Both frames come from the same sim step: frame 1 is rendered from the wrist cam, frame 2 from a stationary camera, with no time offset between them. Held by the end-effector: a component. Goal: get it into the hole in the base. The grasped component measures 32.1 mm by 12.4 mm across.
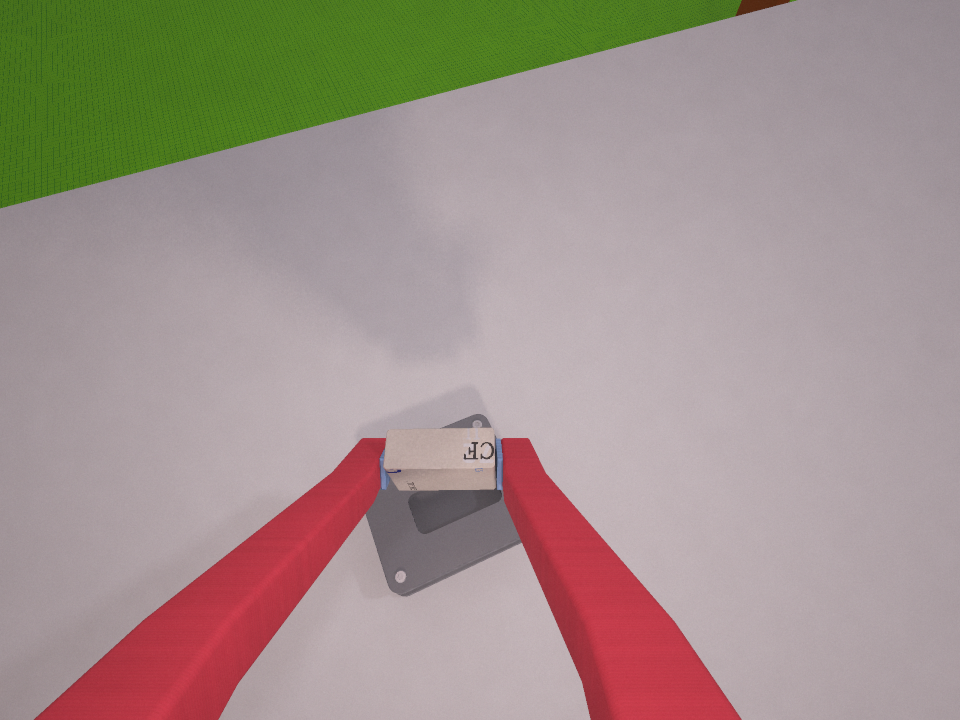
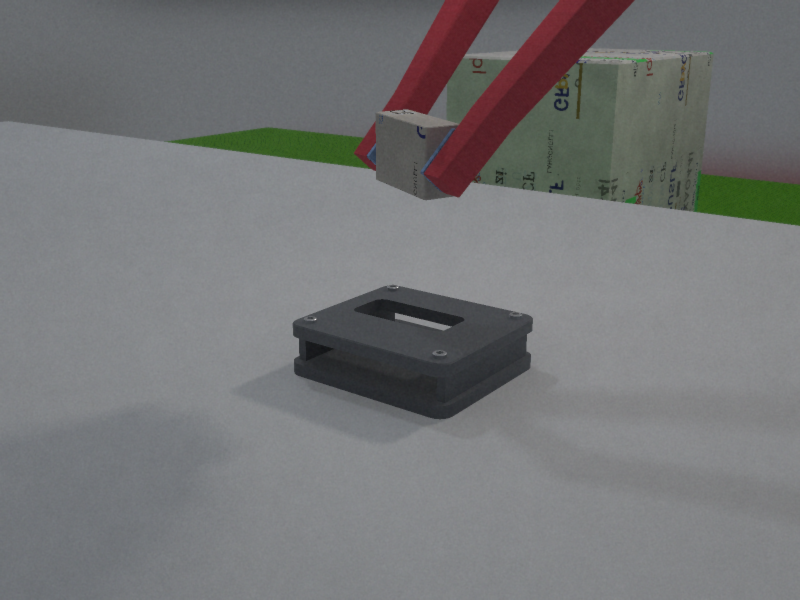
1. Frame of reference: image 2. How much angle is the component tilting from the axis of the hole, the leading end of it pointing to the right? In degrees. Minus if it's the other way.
0
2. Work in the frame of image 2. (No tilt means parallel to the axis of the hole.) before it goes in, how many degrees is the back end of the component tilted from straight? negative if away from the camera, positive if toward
+3°
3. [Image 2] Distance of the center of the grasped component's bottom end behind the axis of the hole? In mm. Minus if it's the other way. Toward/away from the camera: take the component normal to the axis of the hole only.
0.3
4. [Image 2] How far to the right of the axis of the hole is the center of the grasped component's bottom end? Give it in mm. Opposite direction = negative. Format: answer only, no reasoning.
1.9
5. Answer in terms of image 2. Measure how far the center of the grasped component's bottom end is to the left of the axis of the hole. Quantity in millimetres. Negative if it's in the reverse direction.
-1.9
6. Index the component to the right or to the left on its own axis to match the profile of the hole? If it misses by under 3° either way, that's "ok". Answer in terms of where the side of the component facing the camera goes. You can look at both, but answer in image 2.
Right
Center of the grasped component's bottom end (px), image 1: (447, 471)
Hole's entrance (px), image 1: (455, 498)
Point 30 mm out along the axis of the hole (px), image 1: (451, 477)
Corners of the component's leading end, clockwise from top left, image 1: (400, 454), (495, 452), (496, 489), (397, 490)
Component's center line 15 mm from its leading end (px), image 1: (442, 456)
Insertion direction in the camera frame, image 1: [0.00, 0.49, 0.87]
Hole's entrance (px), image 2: (408, 314)
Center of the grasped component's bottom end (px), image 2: (415, 187)
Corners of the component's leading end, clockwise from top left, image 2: (374, 179), (407, 175), (459, 196), (424, 200)
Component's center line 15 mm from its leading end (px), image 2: (415, 140)
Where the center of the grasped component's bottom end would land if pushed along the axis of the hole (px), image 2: (414, 314)
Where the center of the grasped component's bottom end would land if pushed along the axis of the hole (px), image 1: (453, 502)
